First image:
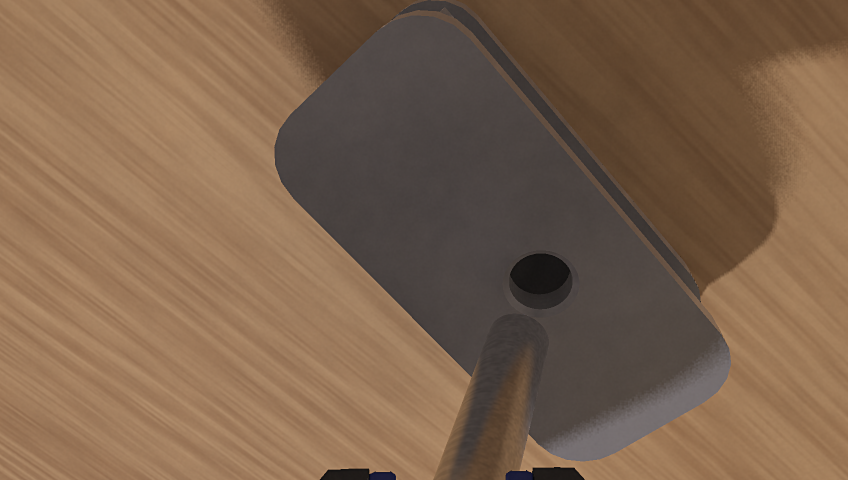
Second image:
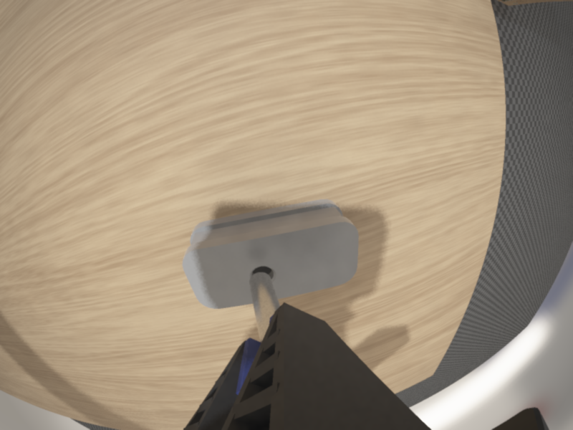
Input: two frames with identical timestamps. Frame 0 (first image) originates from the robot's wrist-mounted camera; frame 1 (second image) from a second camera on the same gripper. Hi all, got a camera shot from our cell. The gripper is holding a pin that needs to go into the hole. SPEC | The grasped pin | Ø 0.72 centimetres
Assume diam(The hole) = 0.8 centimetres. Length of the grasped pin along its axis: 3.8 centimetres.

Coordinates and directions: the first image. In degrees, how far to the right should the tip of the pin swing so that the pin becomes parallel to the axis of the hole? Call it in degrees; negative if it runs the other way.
-10

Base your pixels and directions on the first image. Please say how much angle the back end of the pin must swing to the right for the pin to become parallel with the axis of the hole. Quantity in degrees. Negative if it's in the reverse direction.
10

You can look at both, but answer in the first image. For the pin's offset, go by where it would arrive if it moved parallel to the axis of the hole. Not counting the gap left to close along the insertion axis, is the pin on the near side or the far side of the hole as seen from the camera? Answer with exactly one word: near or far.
far

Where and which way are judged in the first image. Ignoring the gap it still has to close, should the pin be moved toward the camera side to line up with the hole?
Yes

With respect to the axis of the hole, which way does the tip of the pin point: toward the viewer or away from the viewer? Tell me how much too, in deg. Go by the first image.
Toward, 1 degree

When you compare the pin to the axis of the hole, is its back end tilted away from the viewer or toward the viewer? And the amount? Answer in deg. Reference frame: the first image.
Away, 1 degree
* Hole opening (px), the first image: (540, 284)
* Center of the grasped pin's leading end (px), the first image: (518, 339)
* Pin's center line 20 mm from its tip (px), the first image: (482, 457)
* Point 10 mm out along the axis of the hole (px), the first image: (544, 326)
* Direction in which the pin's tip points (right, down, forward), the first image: [0.28, -0.43, 0.86]
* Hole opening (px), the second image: (262, 276)
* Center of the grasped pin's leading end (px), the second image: (260, 281)
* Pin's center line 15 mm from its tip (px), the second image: (267, 309)
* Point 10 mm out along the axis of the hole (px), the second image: (265, 295)
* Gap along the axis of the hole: 7.7 mm
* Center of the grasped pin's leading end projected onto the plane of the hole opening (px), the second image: (258, 267)
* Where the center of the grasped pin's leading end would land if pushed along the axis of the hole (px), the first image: (517, 307)

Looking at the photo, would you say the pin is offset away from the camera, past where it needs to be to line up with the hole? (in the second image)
No

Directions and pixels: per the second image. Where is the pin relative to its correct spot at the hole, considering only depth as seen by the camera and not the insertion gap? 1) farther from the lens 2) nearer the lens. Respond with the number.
2
